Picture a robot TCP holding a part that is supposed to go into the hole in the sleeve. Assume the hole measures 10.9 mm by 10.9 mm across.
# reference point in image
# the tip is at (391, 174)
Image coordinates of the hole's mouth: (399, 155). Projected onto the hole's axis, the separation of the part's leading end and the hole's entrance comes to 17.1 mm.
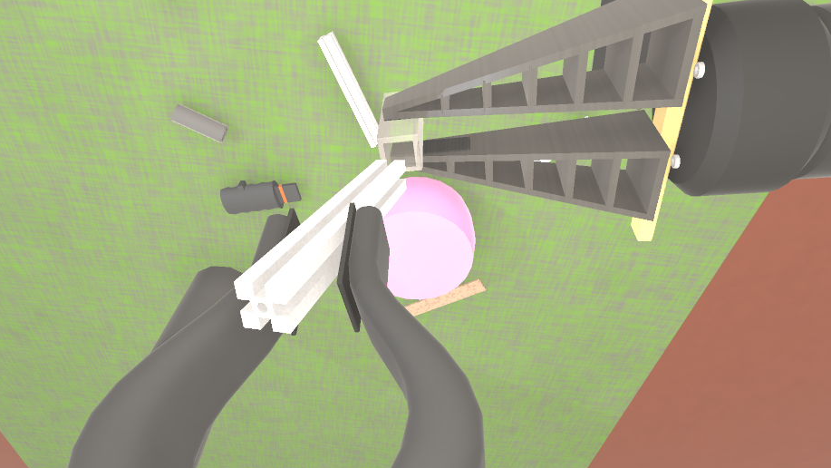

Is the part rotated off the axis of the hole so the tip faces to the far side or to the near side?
far side

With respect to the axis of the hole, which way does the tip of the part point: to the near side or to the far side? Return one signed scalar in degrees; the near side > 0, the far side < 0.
-14

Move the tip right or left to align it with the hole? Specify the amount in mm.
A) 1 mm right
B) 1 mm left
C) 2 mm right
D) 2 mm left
C

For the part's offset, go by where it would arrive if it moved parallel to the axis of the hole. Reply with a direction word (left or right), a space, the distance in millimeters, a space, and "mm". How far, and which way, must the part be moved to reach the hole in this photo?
right 2 mm

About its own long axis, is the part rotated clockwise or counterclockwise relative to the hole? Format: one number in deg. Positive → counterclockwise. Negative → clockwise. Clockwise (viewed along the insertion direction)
-3

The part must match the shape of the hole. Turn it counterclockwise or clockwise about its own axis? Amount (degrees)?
counterclockwise, 3°

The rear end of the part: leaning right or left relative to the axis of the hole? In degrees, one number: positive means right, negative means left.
-14

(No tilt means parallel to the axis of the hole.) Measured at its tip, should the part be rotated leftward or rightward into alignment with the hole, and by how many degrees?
Leftward, 14°

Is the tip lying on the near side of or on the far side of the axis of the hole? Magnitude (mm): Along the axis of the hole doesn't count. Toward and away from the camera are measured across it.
near side, 2 mm

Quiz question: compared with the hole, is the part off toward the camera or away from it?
Toward it

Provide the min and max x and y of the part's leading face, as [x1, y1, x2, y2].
[376, 159, 406, 189]

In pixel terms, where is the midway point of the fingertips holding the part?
(330, 231)

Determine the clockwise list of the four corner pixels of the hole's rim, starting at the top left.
(383, 143), (412, 140), (416, 166), (387, 169)

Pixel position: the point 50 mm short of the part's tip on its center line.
(335, 232)

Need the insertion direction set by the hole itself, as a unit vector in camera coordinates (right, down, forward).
[0.06, -0.65, 0.76]

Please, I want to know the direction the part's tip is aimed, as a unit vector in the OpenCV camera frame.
[0.28, -0.41, 0.87]

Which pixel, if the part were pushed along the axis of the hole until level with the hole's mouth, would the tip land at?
(394, 149)
